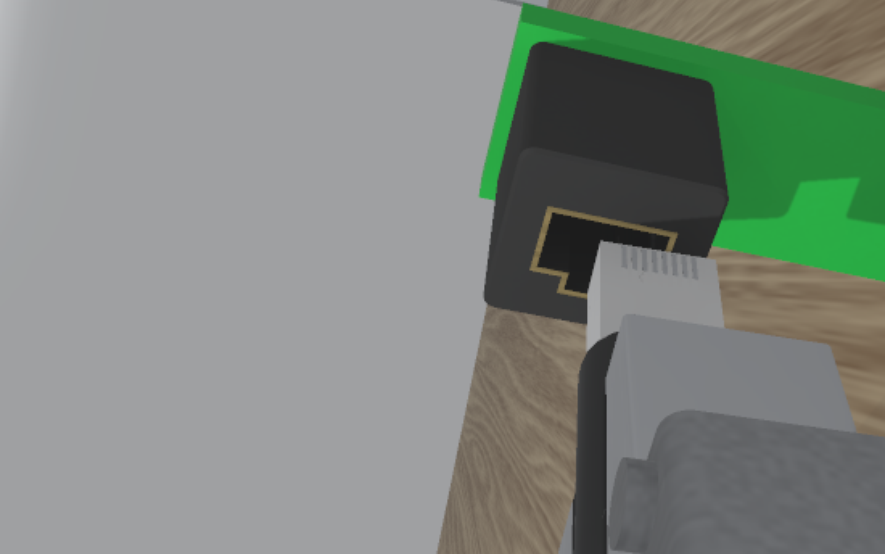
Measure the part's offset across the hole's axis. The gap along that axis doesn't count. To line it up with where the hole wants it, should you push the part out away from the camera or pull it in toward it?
Pull in

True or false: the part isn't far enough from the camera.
False

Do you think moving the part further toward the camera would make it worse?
No

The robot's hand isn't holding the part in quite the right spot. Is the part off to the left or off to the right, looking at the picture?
It's off to the right.

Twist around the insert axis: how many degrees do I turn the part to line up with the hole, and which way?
3°, clockwise

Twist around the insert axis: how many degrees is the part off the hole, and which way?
3°, counterclockwise

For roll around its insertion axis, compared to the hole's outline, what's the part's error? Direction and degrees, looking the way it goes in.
Counterclockwise 3°
